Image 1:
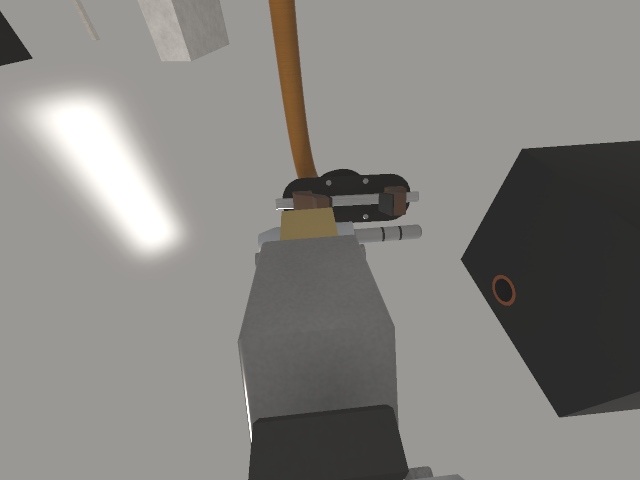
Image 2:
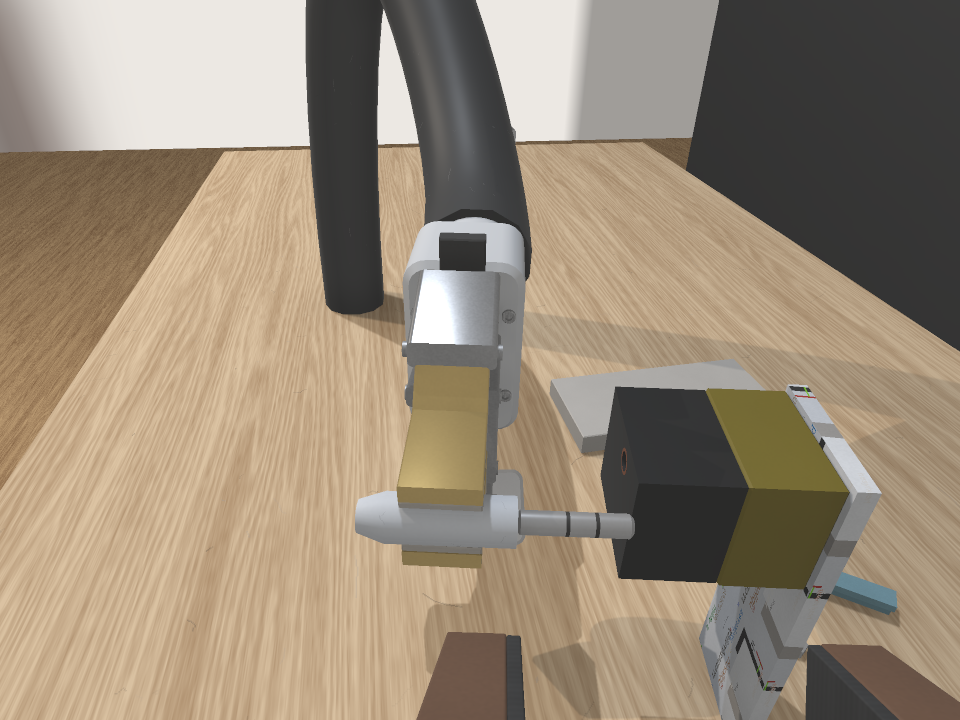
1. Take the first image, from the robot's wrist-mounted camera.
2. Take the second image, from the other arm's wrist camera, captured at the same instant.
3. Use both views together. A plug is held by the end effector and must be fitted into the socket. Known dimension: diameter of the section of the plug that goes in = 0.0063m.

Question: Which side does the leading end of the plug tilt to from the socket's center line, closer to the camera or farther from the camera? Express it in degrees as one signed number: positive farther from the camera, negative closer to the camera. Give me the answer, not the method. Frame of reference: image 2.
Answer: 1

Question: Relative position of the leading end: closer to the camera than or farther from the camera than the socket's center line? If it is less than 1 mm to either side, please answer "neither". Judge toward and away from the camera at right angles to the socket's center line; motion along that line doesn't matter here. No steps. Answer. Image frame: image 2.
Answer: Closer

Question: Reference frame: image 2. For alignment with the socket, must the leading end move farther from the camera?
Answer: Yes

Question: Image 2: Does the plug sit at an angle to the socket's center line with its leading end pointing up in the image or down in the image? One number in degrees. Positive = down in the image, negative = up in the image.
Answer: 0
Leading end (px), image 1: (419, 231)
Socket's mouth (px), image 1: (503, 290)
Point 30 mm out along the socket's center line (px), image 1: (401, 299)
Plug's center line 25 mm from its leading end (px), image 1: (363, 235)
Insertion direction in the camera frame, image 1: [1.00, -0.08, 0.03]
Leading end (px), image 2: (632, 526)
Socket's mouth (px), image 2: (624, 461)
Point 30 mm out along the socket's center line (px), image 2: (531, 457)
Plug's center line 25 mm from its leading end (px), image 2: (535, 522)
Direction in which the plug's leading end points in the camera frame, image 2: [1.00, 0.04, 0.00]
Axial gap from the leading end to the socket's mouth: 6.1 mm
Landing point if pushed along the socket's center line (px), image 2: (656, 527)
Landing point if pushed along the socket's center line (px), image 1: (433, 230)

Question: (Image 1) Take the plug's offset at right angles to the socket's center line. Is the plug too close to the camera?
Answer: No.

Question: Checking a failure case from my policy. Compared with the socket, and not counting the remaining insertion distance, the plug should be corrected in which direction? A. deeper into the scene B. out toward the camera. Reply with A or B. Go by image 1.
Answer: B

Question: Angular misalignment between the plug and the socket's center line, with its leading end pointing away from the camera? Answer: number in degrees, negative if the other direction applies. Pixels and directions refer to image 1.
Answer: -1

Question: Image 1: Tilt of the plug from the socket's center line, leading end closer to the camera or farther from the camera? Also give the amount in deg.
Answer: 1 degree closer
